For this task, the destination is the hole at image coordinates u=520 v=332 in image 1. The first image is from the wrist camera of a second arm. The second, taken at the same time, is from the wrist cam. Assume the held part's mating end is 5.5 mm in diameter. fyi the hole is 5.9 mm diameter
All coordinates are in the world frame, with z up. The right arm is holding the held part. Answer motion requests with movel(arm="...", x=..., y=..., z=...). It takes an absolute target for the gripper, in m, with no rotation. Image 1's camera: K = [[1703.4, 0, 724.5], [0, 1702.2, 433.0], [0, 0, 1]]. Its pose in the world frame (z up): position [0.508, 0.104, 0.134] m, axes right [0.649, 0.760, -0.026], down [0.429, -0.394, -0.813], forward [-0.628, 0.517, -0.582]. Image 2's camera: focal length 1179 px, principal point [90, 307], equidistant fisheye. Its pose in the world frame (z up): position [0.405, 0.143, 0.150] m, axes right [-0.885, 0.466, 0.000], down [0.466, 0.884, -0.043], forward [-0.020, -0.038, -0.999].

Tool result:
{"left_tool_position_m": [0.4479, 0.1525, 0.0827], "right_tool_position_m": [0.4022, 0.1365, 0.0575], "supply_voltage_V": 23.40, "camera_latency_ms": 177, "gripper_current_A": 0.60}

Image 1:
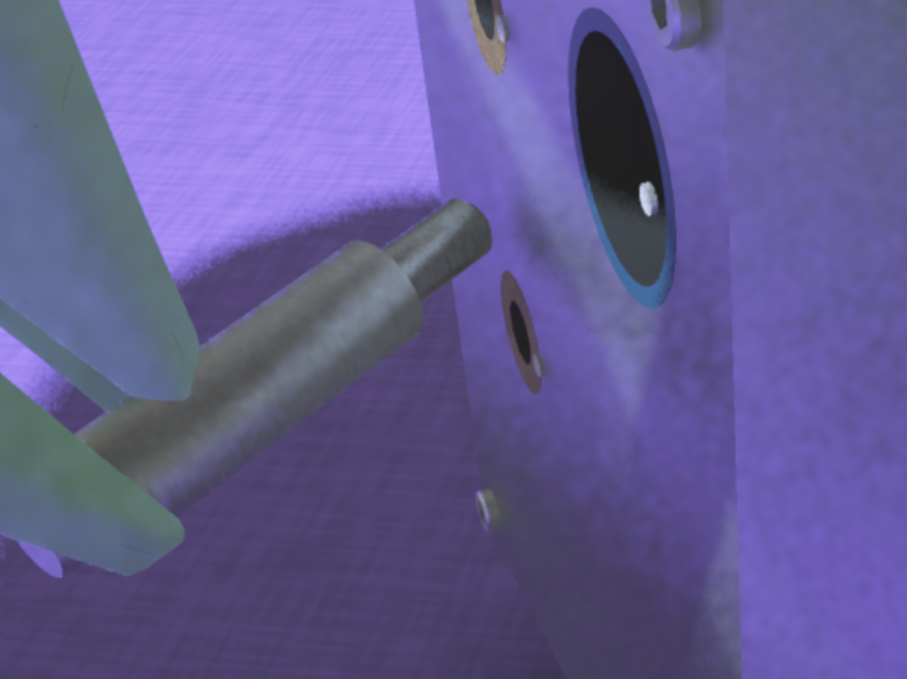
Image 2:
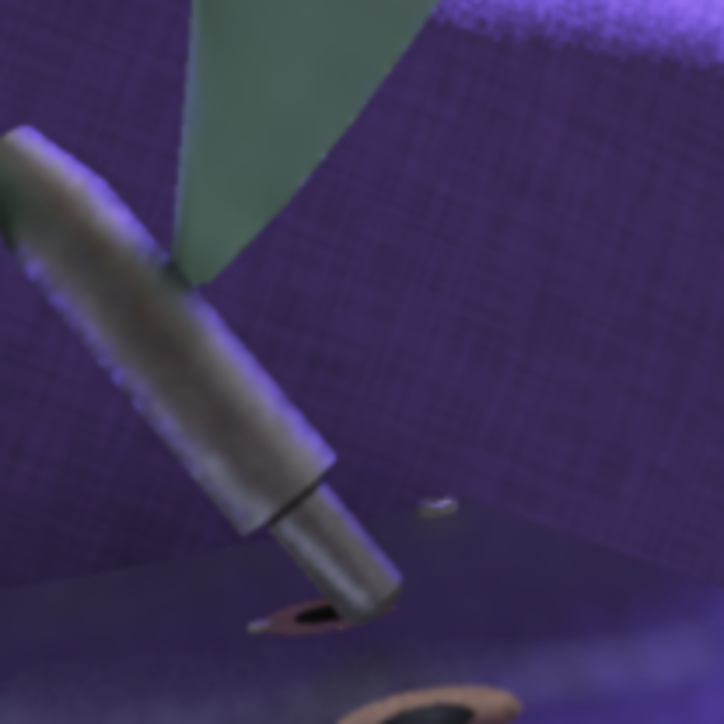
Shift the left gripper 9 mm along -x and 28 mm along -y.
movel(arm="left", x=0.4389, y=0.1245, z=0.0827)

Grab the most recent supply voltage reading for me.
23.40 V
